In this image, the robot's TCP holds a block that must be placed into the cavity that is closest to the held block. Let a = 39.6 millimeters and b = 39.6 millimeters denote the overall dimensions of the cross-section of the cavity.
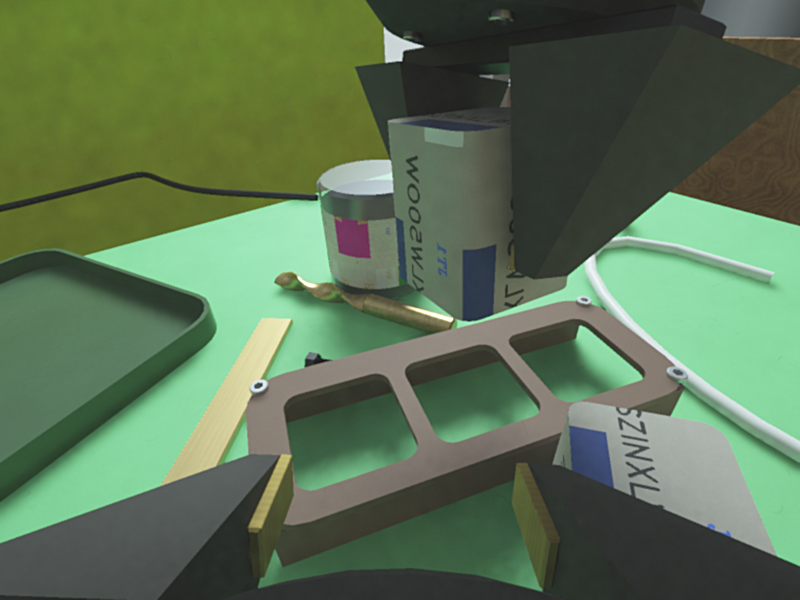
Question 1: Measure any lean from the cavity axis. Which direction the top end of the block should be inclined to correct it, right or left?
It should be inclined to the right.
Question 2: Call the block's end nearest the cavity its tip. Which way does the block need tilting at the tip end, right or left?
Left
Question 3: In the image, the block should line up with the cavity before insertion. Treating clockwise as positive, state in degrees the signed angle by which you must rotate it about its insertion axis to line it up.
+9°
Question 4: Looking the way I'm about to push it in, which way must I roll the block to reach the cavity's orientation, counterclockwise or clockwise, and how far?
Clockwise, 9°.
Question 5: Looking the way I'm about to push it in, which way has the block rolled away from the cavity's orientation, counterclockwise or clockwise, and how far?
Counterclockwise, 9°.
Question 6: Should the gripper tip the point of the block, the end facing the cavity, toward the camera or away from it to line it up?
Away from it
